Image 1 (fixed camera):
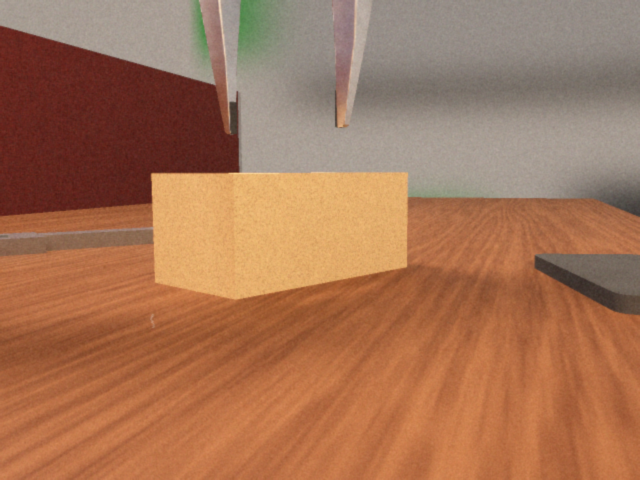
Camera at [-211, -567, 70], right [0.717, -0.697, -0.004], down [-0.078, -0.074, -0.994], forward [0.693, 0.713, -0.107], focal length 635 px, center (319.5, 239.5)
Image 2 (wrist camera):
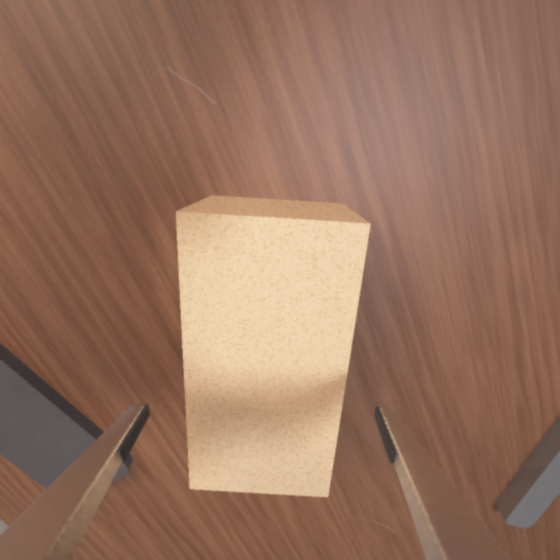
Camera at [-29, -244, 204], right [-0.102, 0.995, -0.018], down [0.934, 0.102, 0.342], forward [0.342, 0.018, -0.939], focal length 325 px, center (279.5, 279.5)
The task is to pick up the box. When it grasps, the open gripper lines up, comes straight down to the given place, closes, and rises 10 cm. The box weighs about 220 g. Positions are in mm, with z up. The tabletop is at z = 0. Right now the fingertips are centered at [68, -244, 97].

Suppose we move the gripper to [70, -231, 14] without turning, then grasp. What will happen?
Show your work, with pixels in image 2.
Open fingertips: [219, 322] and [361, 323]
Their height above the table: 14 mm
Way in: a finger hits the box at [197, 378].
Answer: A finger hits the box on the way in.

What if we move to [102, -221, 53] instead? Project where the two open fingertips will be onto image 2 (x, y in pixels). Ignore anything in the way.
[220, 405] and [381, 406]

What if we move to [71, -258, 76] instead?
[138, 380] and [333, 382]

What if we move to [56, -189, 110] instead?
[282, 423] and [539, 426]

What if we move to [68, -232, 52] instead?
[204, 352] and [375, 353]
